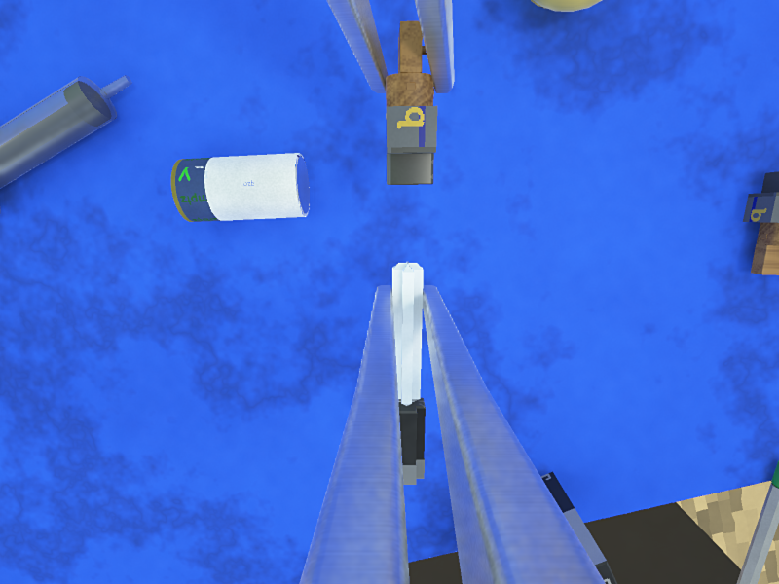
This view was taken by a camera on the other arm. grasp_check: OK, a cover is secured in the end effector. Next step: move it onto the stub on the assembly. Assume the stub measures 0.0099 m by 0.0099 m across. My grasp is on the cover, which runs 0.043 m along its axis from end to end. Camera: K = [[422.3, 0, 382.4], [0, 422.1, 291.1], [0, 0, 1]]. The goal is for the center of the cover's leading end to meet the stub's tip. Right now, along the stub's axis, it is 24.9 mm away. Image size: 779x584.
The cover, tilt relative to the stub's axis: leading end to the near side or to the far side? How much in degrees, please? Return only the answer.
0°
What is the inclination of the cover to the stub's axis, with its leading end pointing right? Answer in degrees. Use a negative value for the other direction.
+1
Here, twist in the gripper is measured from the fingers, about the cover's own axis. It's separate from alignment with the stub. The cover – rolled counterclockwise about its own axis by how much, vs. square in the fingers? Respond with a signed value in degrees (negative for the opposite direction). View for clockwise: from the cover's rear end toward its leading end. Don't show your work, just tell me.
+20
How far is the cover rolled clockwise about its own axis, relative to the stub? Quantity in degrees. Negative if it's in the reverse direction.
0
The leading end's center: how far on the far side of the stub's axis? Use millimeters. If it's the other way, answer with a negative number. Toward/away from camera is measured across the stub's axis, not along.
-0.2
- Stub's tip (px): (407, 262)
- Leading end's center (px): (408, 184)
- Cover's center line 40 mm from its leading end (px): (409, 42)
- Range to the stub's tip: 13.9 cm
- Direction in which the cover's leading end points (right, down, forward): [0.01, 0.97, 0.25]
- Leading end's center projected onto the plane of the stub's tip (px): (407, 262)
